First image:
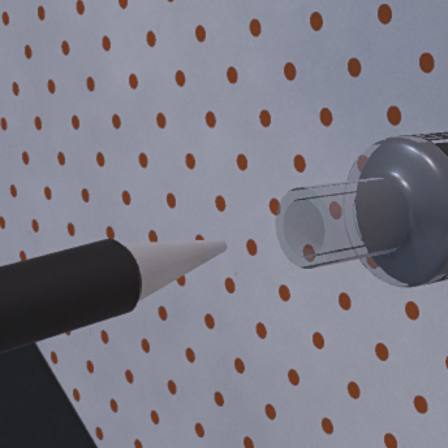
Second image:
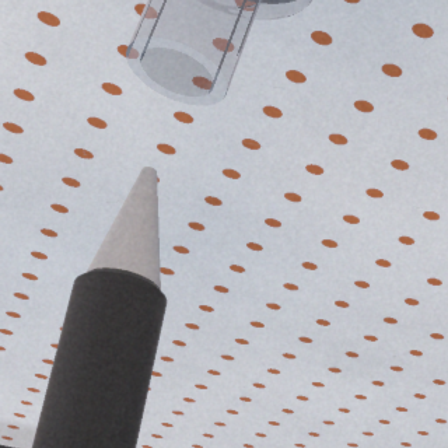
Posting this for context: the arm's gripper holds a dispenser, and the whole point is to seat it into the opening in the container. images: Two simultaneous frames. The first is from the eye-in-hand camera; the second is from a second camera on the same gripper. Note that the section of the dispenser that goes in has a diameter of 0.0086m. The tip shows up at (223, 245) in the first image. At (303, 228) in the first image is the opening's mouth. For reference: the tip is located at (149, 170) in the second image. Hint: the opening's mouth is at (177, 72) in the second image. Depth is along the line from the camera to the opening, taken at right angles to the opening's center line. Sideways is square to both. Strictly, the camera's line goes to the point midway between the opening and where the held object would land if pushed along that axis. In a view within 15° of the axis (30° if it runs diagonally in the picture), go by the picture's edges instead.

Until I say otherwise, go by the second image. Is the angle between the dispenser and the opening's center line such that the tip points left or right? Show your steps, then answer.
Tip at (149, 170)
30 mm back along its center line: (99, 386)
If it were straight, that would be at (66, 380)
The difference has a component of 32.1 px right
At about 9.65 px/mm, that's 32.1 / 9.65 = 3.3 mm
Its tail end leans asin(3.3 / 30) = 6° that way, so its tip points left
Final answer: left
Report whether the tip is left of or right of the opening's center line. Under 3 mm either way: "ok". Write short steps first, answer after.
Tip at (149, 170), opening at (177, 72)
Gap along the axis ≈ 15.1 mm
Pushed straight in, it lands at (186, 77)
Its miss has a component of 10.0 px right
Scale that way ≈ 8.54 px/mm
Offset = 10.0 / 8.54 = 1.2 mm
Final answer: ok
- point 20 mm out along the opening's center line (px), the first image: (200, 245)
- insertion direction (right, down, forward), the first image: [0.64, -0.10, 0.76]
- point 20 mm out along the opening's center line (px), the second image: (127, 197)
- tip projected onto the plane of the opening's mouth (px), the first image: (299, 232)
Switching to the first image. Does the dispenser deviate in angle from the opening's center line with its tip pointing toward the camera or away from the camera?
toward
